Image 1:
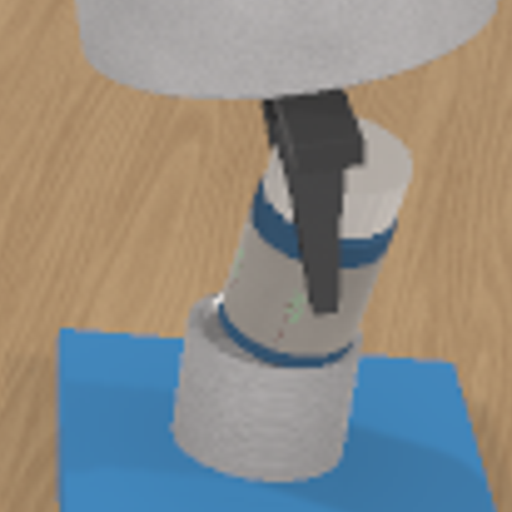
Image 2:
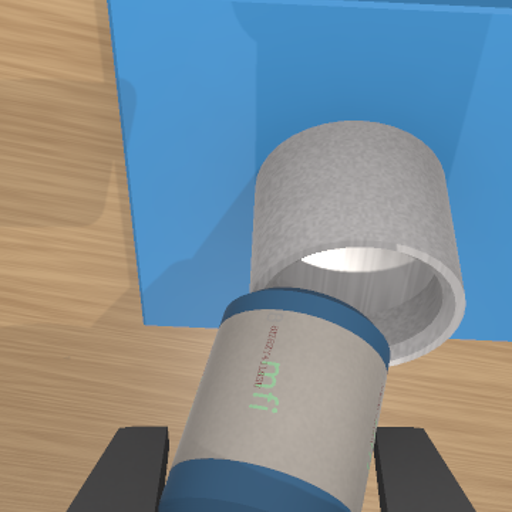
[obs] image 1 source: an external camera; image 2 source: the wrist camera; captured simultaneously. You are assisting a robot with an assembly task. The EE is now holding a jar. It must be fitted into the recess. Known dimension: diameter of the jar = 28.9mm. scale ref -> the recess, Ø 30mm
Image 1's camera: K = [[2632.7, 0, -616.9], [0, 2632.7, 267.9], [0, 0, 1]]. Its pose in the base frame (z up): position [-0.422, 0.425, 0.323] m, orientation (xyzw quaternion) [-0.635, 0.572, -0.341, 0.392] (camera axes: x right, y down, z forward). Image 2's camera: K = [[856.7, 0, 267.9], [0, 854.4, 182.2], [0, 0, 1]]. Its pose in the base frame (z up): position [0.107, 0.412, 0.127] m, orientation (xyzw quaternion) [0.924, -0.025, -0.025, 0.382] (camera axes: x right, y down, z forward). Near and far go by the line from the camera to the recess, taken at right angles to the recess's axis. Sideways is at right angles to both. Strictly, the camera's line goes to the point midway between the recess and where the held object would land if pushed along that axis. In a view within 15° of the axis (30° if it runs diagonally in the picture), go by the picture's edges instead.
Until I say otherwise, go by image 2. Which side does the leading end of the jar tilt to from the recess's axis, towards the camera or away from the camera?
towards
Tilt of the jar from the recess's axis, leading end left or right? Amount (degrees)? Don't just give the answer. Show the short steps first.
Leading end at (307, 329)
30 mm back along its center line: (262, 500)
If it were straight, that would be at (308, 499)
The difference has a component of 47.3 px left
At about 6.79 px/mm, that's 47.3 / 6.79 = 7.0 mm
Its tail end leans asin(7.0 / 30) = 13° that way, so its leading end points right
So: right, 13 degrees
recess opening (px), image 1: (274, 327)
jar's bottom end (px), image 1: (283, 329)
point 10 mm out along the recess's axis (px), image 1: (280, 287)
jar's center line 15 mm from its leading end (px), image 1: (301, 278)
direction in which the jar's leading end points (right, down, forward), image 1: [-0.03, 0.75, 0.66]
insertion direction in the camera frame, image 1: [0.02, 0.89, 0.46]
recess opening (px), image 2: (356, 310)
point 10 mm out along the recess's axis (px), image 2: (359, 360)
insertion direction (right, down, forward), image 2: [0.03, -0.71, 0.71]
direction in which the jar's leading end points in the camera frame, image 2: [0.25, -0.74, 0.62]
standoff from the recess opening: 3.9 mm
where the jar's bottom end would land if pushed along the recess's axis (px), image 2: (307, 311)
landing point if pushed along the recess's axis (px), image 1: (280, 345)
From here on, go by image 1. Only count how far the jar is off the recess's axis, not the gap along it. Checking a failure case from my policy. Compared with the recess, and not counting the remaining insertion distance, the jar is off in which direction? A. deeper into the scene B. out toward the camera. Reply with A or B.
B
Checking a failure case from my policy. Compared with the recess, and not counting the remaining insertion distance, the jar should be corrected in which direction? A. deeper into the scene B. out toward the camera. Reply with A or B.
A
